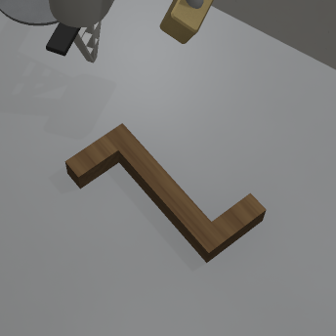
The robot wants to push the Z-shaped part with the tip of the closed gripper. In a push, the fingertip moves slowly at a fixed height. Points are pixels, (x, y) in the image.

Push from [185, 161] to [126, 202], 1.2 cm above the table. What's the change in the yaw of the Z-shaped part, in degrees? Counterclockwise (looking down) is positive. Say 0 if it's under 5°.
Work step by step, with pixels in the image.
In the image, it goes mostly left.
The center of mass is at [163, 190].
The push's line passes above the center of mass.
Pushing left, above the center of mass, turns it counterclockwise.
Answer: 26
